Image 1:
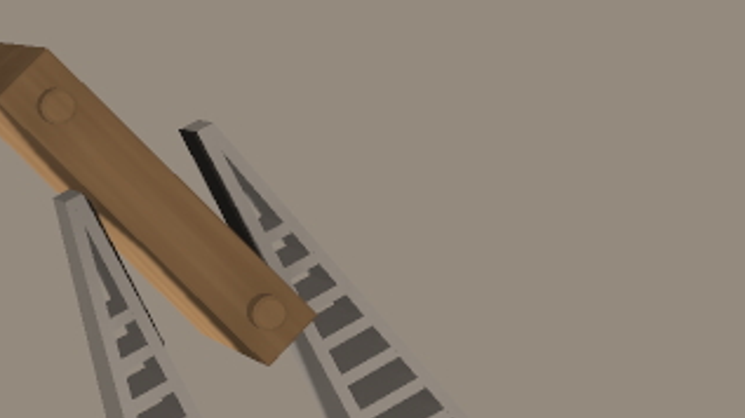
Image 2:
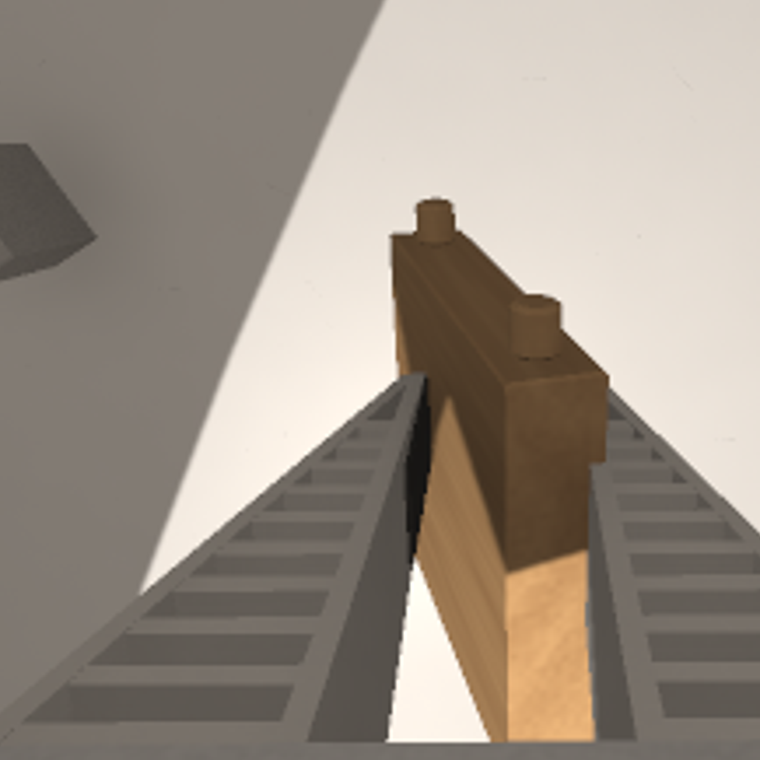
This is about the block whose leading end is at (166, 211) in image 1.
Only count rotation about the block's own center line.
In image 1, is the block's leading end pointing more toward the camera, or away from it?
toward
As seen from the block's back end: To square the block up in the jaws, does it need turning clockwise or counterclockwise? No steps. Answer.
counterclockwise
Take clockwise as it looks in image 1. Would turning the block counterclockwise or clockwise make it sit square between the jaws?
clockwise
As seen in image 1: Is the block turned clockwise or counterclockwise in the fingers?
counterclockwise
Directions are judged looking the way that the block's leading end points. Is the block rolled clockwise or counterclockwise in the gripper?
clockwise
